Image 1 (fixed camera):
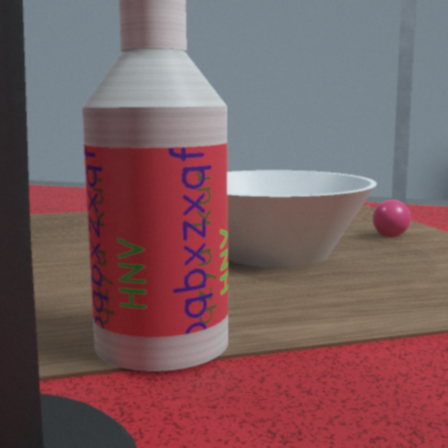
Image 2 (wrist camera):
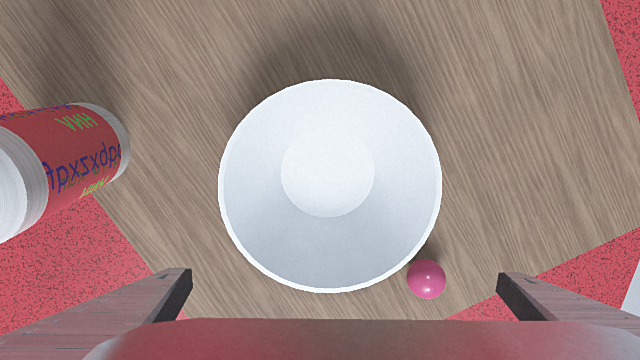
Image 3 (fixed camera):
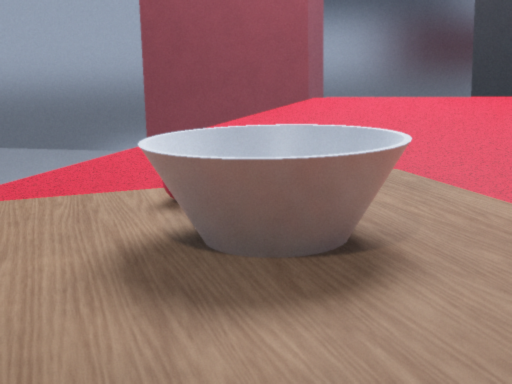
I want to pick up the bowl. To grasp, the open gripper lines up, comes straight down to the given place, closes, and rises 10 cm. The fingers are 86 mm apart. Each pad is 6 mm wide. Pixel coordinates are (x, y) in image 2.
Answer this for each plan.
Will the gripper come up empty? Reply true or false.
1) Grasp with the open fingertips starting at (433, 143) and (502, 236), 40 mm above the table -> true
